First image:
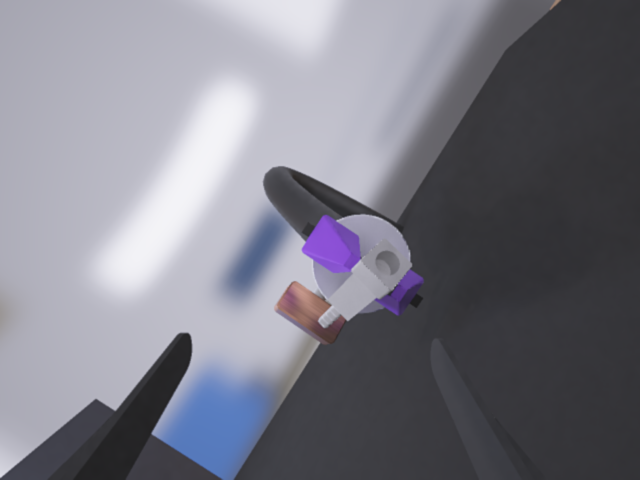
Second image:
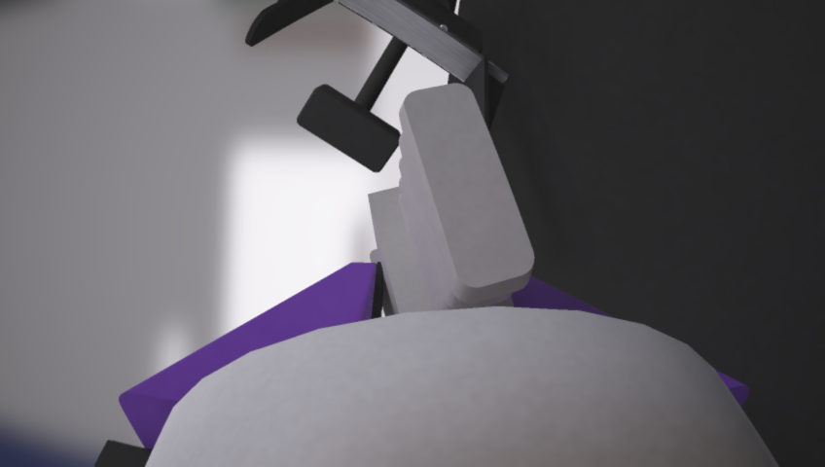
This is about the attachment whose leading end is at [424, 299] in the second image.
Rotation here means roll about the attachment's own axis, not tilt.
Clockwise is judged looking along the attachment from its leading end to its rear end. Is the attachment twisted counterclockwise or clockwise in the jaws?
clockwise
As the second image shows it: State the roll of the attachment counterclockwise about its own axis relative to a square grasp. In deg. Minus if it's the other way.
16
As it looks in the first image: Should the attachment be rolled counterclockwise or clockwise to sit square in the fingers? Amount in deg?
16° counterclockwise
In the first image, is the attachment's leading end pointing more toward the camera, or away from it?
toward
